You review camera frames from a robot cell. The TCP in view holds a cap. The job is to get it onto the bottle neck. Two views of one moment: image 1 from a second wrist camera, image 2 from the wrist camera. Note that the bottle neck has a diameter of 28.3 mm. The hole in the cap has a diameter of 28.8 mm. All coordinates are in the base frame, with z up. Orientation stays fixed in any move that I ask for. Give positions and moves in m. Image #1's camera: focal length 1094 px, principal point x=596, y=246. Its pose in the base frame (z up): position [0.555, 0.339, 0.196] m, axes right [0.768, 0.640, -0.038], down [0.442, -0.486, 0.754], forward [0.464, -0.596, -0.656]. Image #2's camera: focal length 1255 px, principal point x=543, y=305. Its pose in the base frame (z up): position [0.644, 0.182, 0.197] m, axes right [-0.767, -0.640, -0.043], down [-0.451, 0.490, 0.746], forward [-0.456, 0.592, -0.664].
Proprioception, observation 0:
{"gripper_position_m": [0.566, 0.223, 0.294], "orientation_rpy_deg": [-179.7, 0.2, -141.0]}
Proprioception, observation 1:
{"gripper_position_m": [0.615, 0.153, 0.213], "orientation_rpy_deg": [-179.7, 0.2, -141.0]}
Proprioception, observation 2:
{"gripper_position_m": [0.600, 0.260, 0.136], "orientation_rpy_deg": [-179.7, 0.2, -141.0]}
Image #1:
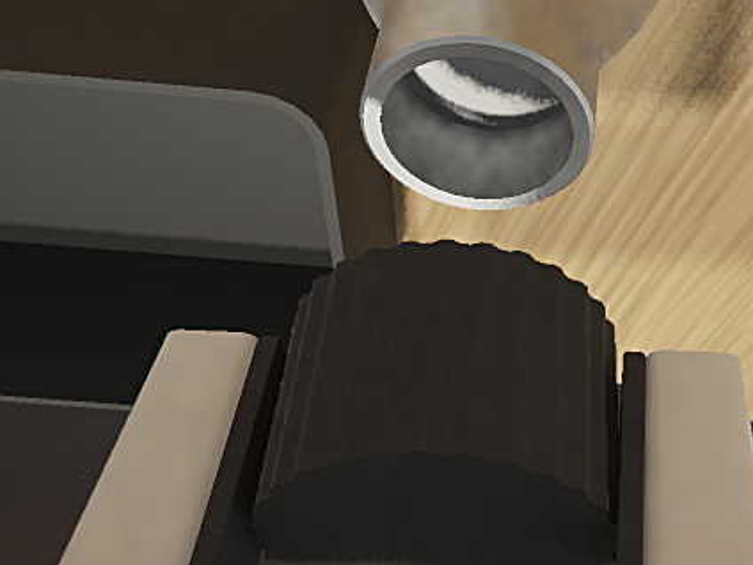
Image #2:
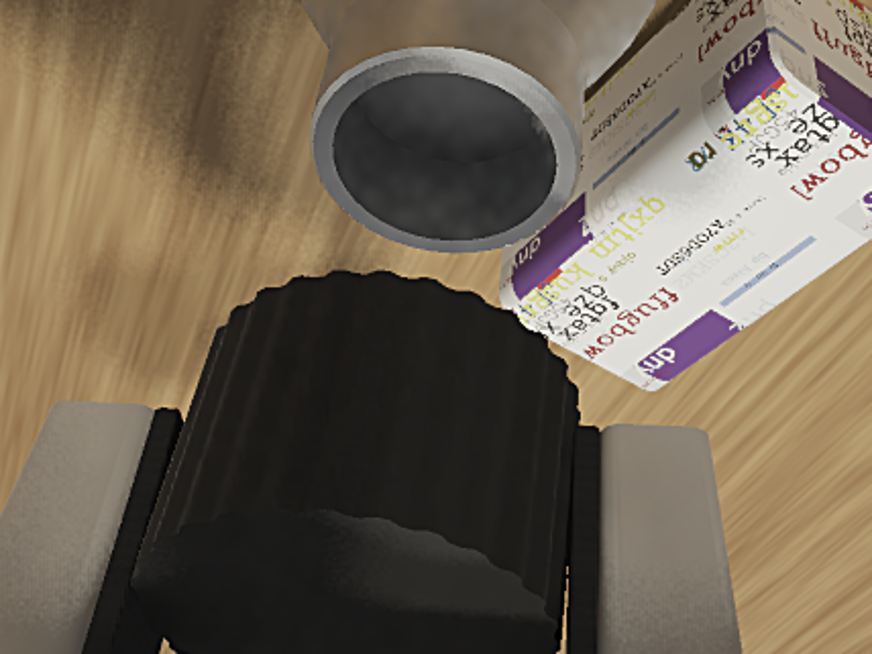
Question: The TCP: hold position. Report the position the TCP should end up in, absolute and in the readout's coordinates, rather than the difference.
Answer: [0.600, 0.260, 0.136]

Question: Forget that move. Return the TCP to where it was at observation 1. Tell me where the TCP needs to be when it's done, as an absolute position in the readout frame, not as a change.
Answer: [0.615, 0.153, 0.213]
